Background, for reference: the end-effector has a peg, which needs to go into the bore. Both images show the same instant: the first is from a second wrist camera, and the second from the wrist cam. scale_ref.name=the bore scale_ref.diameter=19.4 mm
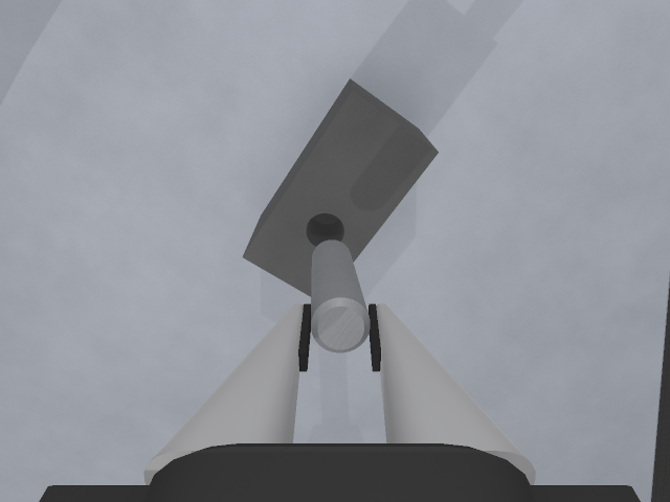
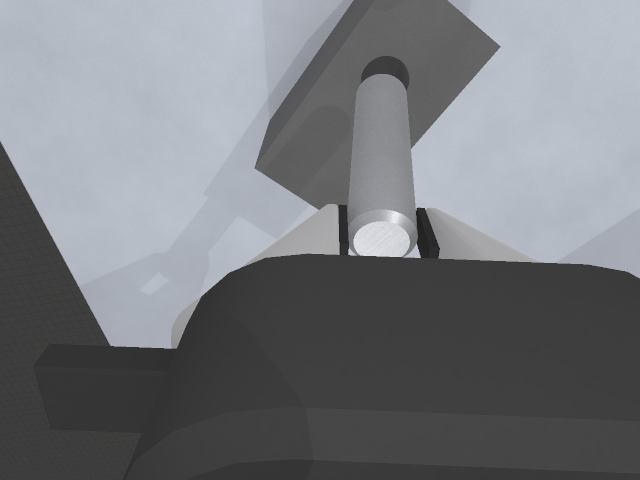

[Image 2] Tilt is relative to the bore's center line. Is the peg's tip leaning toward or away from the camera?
It's leaning toward the camera.
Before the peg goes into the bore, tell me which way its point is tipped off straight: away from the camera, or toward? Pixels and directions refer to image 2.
Toward
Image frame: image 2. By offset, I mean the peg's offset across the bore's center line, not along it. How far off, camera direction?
3 mm too close to the camera.
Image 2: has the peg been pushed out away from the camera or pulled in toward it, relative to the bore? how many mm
pulled in toward the camera, 3 mm
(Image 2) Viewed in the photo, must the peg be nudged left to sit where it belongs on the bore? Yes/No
No
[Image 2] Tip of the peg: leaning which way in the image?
Right
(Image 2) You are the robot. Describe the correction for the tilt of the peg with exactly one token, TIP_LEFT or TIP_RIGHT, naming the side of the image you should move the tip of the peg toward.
TIP_LEFT
